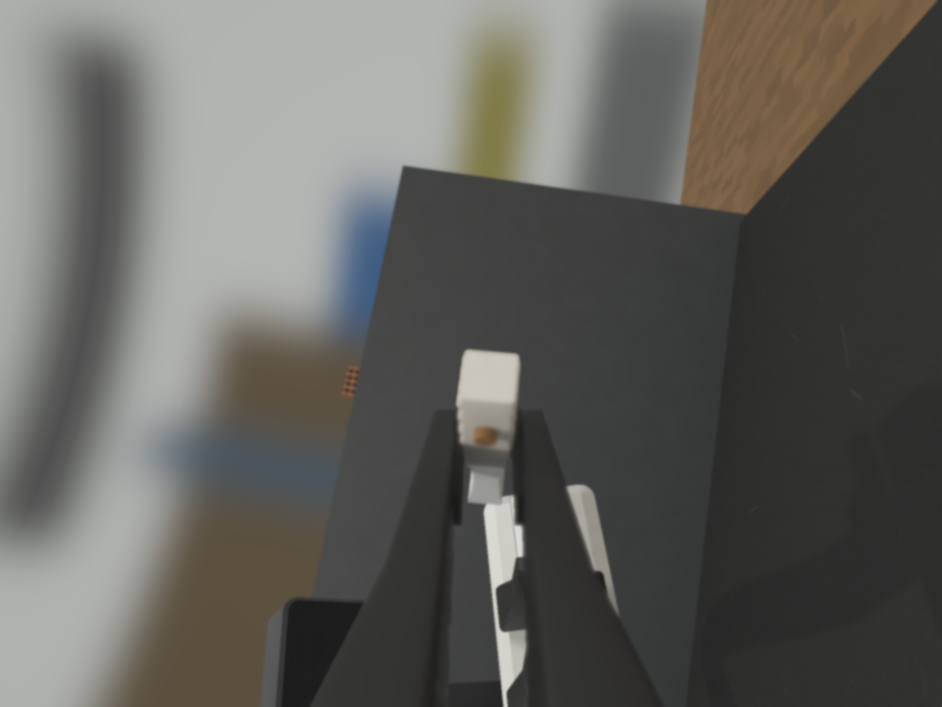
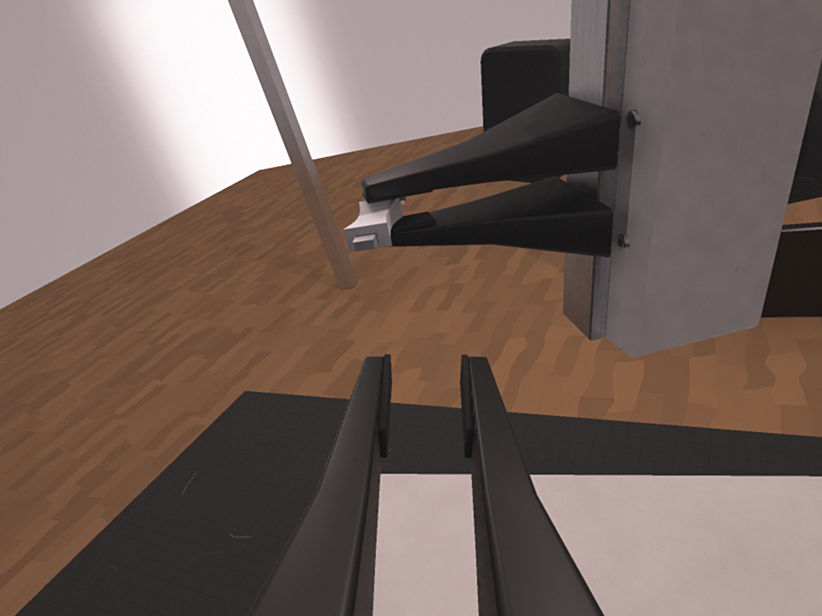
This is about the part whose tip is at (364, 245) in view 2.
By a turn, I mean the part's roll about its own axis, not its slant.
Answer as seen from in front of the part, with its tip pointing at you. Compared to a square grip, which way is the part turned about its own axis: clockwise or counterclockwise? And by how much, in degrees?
6° counterclockwise

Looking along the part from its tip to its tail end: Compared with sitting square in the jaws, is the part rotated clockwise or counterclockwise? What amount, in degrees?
6° counterclockwise

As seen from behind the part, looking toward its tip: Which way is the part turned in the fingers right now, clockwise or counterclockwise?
Clockwise
